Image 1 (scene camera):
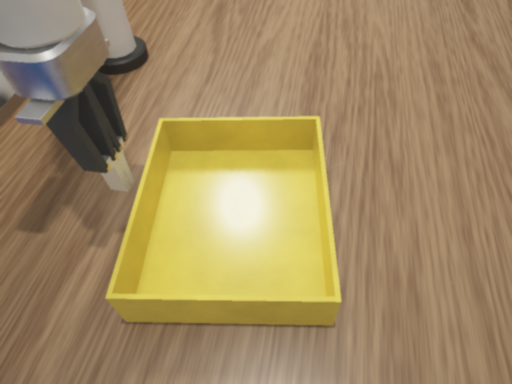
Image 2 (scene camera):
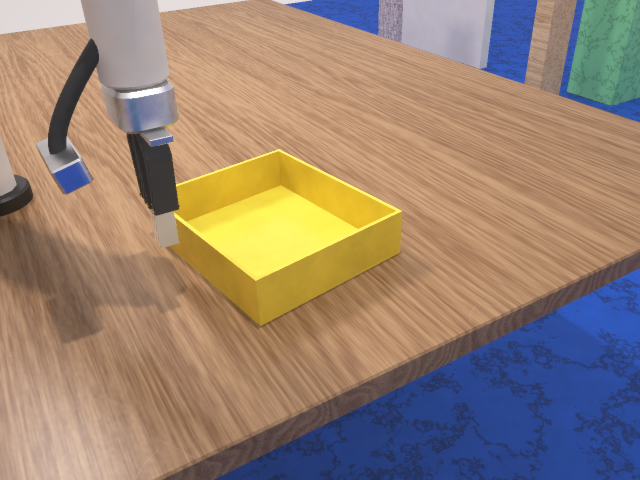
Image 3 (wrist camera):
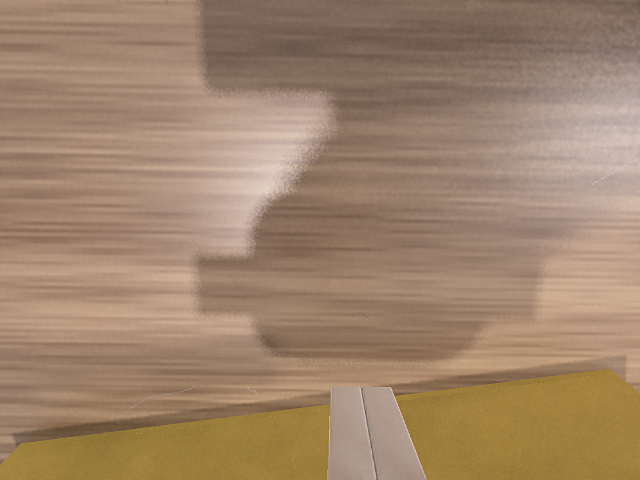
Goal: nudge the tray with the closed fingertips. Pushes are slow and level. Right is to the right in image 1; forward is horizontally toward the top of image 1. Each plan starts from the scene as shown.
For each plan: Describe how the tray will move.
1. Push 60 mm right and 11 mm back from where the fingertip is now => It slides along with almost no turn.
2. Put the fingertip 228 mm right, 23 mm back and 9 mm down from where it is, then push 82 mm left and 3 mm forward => It slides along with almost no turn.
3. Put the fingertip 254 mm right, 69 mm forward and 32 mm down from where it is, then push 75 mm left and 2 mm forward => It slides, and turns counterclockwise by about 10° (seen from above).
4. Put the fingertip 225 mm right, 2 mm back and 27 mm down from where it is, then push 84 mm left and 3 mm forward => It slides, and turns counterclockwise by about 5° (seen from above).
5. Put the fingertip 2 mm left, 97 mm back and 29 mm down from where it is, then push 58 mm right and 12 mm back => It slides, and turns counterclockwise by about 15° (seen from above).
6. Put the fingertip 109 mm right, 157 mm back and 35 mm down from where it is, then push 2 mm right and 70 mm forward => It slides along with almost no turn.
